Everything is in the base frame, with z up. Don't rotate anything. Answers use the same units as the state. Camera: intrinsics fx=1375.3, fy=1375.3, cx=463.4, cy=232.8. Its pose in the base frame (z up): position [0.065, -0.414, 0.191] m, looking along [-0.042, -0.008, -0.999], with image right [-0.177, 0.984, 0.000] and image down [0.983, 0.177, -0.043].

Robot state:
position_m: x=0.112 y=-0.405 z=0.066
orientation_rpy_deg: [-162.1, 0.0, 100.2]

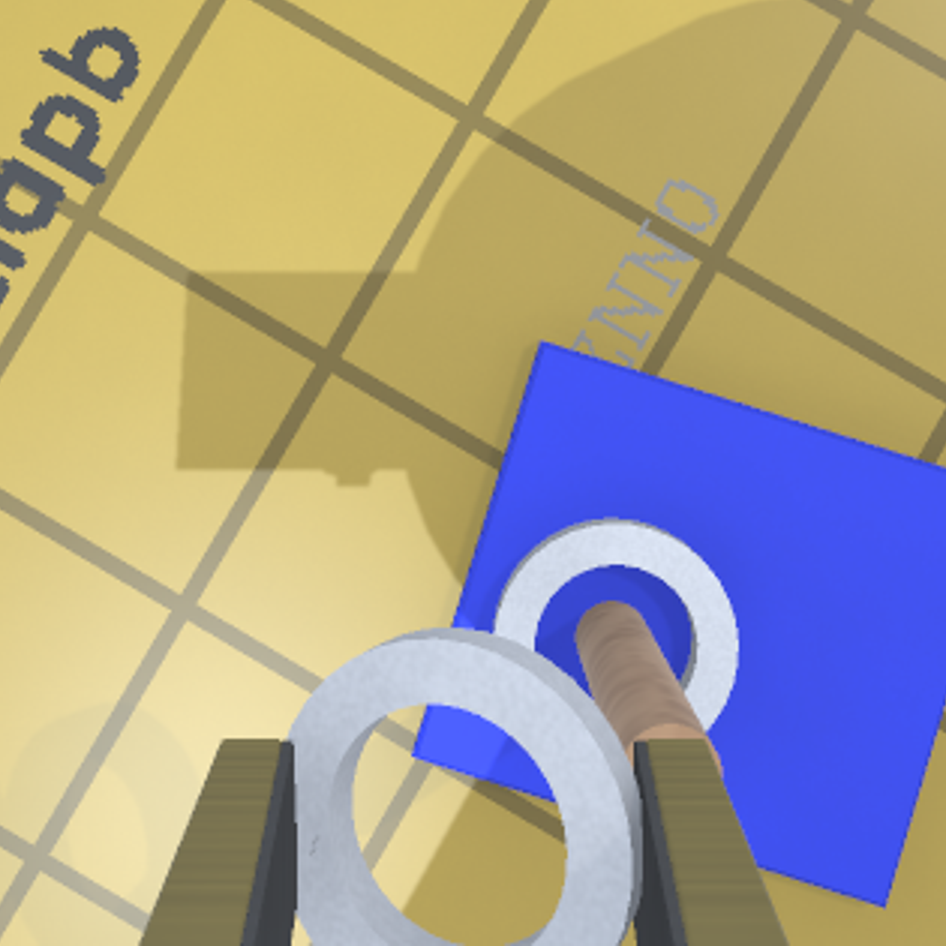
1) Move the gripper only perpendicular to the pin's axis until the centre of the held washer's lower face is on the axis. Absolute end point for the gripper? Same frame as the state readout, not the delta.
x=0.110 y=-0.384 z=0.066
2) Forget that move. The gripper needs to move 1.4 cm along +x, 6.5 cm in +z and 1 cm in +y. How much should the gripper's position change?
x=0.014 y=0.010 z=0.065
